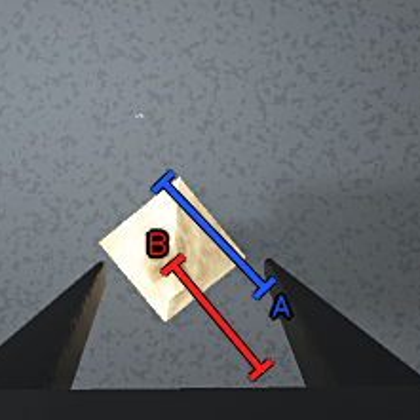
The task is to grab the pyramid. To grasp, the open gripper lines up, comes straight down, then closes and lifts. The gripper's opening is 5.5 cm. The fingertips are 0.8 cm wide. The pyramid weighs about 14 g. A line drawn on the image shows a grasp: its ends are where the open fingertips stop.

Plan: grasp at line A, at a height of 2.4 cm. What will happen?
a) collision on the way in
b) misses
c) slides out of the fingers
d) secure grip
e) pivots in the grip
b
